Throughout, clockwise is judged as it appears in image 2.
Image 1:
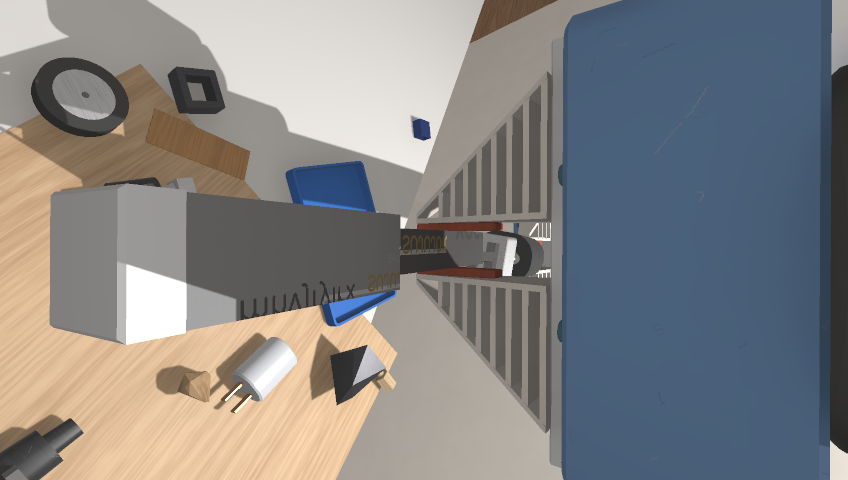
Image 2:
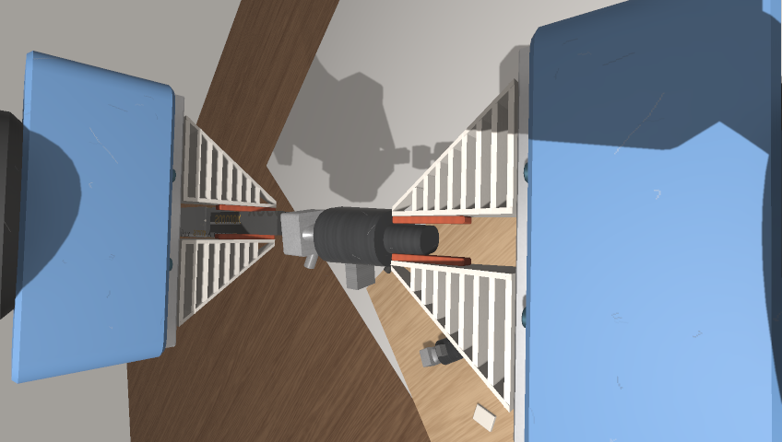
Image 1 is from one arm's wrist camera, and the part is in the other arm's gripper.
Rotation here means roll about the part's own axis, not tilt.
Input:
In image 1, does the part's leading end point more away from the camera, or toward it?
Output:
toward
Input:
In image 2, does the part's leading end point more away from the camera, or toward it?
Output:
away
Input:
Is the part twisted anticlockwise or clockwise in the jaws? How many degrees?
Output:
anticlockwise, 9°
